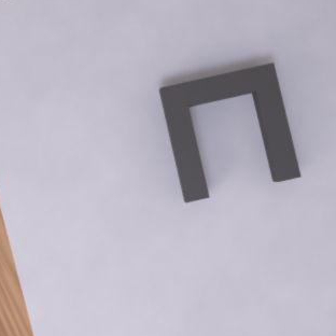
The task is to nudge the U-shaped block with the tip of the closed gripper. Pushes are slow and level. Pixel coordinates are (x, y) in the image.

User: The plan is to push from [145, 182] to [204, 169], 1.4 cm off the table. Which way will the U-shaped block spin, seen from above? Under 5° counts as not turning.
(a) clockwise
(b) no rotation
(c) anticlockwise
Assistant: c

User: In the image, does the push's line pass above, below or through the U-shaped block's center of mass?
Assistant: Below it

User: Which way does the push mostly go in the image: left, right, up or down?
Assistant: right
